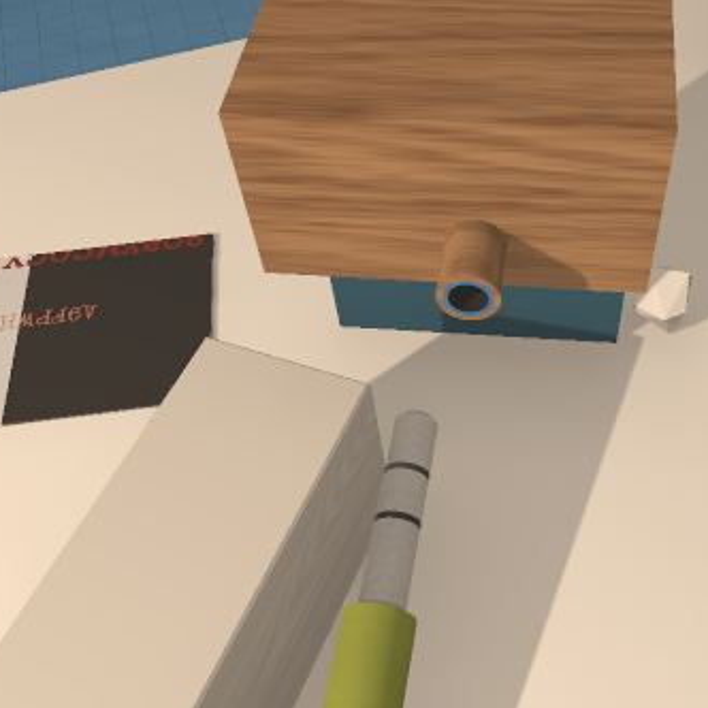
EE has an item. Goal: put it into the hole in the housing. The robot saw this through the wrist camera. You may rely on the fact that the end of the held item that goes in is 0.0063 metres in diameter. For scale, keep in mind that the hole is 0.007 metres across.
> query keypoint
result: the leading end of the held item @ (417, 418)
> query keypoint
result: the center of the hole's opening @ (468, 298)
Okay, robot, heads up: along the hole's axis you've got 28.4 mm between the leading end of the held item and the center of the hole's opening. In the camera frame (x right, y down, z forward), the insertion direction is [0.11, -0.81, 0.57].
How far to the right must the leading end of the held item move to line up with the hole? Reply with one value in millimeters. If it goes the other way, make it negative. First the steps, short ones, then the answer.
Tip at (417, 418), hole at (468, 298)
Gap along the axis ≈ 28.4 mm
Pushed straight in, it lands at (440, 274)
Its miss has a component of 31.0 px to the left
Scale that way ≈ 6.09 px/mm
Offset = 31.0 / 6.09 = 5.1 mm
Final answer: 5.1
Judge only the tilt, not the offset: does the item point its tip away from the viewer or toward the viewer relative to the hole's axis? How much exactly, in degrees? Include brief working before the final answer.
Tip at (417, 418)
30 mm back along its center line: (380, 616)
If it were straight, that would be at (386, 612)
The difference has a component of 5.0 px away from the viewer
At about 3.0 px/mm, that's 5.0 / 3.0 = 1.7 mm
Its tail end leans asin(1.7 / 30) = 3° that way, so its tip points toward the viewer
Final answer: Toward, 3°
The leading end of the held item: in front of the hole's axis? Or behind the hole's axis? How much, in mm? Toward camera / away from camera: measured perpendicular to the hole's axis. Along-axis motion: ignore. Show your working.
Tip at (417, 418), hole at (468, 298)
Gap along the axis ≈ 28.4 mm
Pushed straight in, it lands at (440, 274)
Its miss has a component of 19.8 px toward the viewer
Scale that way ≈ 4.1 px/mm
Offset = 19.8 / 4.1 = 4.8 mm
Final answer: In front, 4.8 mm
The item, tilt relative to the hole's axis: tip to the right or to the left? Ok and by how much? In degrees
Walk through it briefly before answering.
Tip at (417, 418)
30 mm back along its center line: (380, 616)
If it were straight, that would be at (386, 612)
The difference has a component of 6.2 px to the left
At about 7.84 px/mm, that's 6.2 / 7.84 = 0.8 mm
Its tail end leans asin(0.8 / 30) = 2° that way, so its tip points to the right
Final answer: Right, 2°
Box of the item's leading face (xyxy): [402, 410, 432, 426]
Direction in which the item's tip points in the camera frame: [0.14, -0.84, 0.52]
